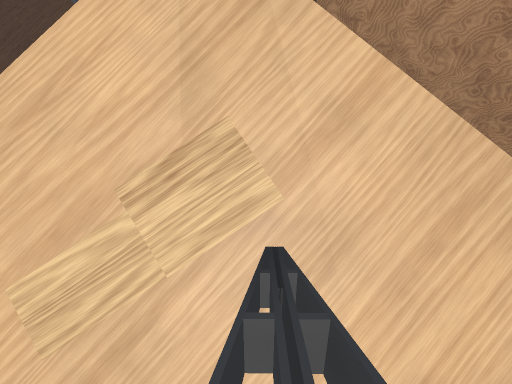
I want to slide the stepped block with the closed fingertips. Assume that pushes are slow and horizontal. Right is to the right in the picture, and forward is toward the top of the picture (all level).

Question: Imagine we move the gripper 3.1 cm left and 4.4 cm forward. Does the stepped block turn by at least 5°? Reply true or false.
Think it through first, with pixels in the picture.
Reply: The push goes from (274, 257) to (225, 188).
In the picture, it goes mostly up.
The center of mass is at (172, 224). Projected to the push's height, it's at (178, 223).
The push's line passes right of the center of mass.
Pushing up, right of the center of mass, turns it counterclockwise.
Answer: true
